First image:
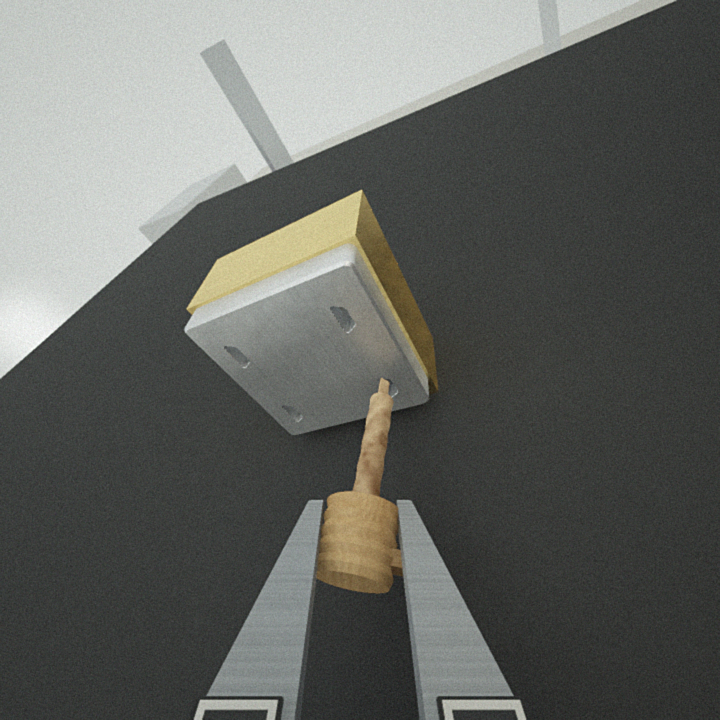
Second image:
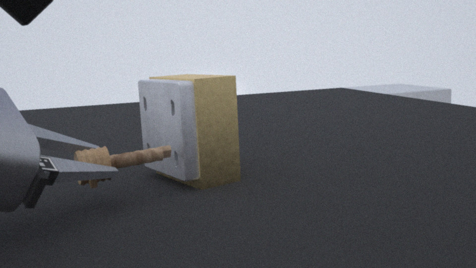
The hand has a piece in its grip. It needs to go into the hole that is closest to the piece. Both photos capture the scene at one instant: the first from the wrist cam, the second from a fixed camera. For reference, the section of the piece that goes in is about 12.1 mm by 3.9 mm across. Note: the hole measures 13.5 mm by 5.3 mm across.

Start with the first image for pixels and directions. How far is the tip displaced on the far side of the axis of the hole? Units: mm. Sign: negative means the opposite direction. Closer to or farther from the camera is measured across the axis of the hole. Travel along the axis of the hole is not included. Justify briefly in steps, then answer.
The first image: tip at (384, 386), hole at (388, 387)
The second image: tip at (170, 152), hole at (176, 159)
Let g be the gap along the axis, d the offset away from the first image's camera, and s the offset to the right in the first image
s ≈ -2.0 mm
In the first image it looks -0.2 mm out along the axis: 0.75 g + 0.66 d + 0.01 s = -0.2
In the second image it looks -6.5 mm across the axis (down is positive): 0.78 d + 0.62 s = -6.5
Solving: g = 5.7 mm, d = -6.7 mm
=> -6.7

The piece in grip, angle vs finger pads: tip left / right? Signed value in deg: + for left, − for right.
-10

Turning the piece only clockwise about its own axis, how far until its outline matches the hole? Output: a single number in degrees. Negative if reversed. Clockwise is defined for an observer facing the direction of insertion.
-29

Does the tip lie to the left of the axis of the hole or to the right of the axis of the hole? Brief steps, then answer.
Tip at (384, 386), hole at (388, 387)
Gap along the axis ≈ 5.7 mm
Pushed straight in, it lands at (384, 376)
Its miss has a component of 4.6 px left
Scale that way ≈ 2.28 px/mm
Offset = 4.6 / 2.28 = 2.0 mm
=> Left

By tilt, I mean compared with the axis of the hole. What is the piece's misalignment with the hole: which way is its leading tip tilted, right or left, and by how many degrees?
Right, 7 degrees

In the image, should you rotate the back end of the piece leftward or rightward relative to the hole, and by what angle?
Rightward, 7°
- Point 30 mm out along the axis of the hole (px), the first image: (388, 445)
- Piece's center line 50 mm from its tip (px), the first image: (364, 504)
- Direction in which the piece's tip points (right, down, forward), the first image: [0.18, -0.75, 0.63]
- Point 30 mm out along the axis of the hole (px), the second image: (143, 165)
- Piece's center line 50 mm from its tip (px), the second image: (109, 162)
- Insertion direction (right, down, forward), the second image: [0.80, -0.14, 0.58]
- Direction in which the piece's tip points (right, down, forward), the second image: [0.88, -0.15, 0.45]
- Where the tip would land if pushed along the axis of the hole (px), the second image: (176, 150)
